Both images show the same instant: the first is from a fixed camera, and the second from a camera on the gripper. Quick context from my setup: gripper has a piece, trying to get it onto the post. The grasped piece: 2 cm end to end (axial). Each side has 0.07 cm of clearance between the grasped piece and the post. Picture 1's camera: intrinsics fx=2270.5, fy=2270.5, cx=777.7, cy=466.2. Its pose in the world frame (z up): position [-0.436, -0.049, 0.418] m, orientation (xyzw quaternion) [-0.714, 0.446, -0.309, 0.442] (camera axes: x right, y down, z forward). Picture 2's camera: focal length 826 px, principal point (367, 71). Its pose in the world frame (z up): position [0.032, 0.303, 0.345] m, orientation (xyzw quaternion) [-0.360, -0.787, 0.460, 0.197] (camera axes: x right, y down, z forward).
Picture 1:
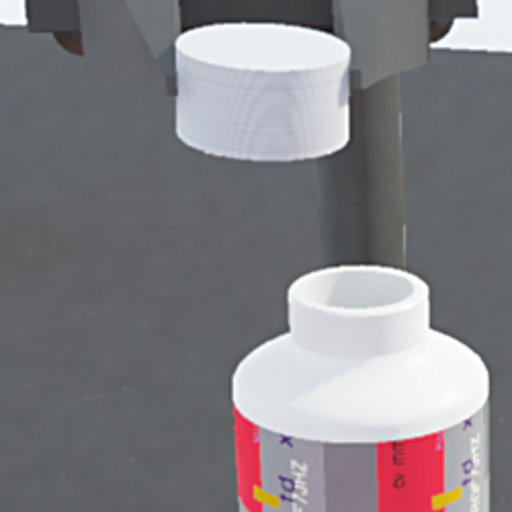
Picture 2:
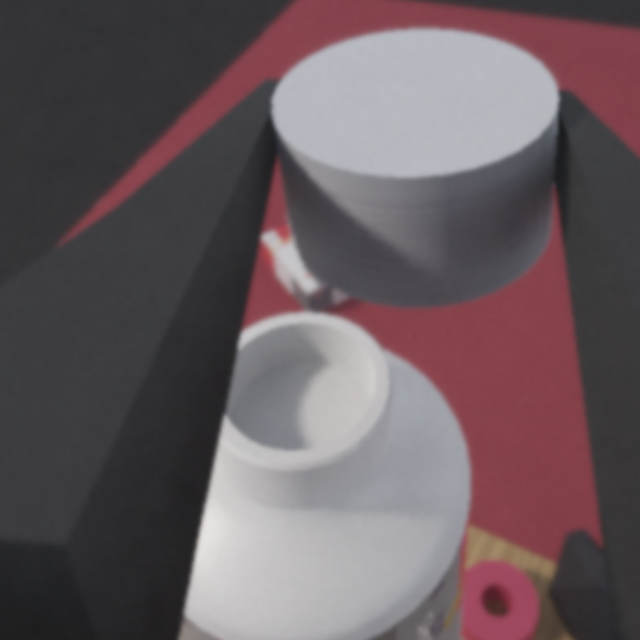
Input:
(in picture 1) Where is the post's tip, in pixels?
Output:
(358, 289)
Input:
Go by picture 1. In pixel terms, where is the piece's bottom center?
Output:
(263, 135)
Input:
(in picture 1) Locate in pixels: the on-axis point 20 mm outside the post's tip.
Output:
(355, 205)
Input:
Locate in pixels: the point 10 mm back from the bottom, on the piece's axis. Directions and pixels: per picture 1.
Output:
(263, 90)
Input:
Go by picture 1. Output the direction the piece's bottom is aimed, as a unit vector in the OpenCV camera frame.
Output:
[-0.10, 0.90, 0.42]
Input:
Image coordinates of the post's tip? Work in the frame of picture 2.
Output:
(298, 381)
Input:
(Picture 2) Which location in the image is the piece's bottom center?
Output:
(419, 214)
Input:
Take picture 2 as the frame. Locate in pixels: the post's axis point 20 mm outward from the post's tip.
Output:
(290, 292)
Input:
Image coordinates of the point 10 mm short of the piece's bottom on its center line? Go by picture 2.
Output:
(416, 155)
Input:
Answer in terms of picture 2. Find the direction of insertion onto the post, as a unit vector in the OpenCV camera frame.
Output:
[0.02, 0.87, 0.50]
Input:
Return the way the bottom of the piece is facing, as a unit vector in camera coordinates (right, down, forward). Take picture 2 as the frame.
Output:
[0.07, 0.87, 0.48]
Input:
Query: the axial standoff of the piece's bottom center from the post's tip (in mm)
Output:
36.6
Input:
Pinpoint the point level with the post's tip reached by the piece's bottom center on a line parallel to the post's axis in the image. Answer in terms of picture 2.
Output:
(416, 389)
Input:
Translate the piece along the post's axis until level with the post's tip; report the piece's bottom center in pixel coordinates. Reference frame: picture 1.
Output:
(270, 291)
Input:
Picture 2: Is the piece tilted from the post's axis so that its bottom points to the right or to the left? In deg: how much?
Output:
3 deg right
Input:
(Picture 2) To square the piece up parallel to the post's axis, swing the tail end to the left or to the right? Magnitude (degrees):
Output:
3 deg right
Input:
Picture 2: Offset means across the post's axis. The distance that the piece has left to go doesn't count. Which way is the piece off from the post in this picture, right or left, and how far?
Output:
Right, 19.3 mm
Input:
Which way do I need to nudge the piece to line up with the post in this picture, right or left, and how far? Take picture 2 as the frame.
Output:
Left, 19.3 mm
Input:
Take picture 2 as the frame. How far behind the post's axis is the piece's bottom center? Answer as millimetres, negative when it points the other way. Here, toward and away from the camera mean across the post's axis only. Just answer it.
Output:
-2.8
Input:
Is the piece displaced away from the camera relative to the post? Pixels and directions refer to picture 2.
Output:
No
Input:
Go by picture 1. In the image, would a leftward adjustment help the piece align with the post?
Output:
No
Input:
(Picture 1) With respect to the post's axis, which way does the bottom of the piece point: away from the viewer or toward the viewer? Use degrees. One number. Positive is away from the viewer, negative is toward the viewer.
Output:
1
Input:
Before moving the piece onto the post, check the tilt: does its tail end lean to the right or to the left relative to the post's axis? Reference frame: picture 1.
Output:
Right
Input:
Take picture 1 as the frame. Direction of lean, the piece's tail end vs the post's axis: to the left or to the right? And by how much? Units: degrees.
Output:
3 deg right
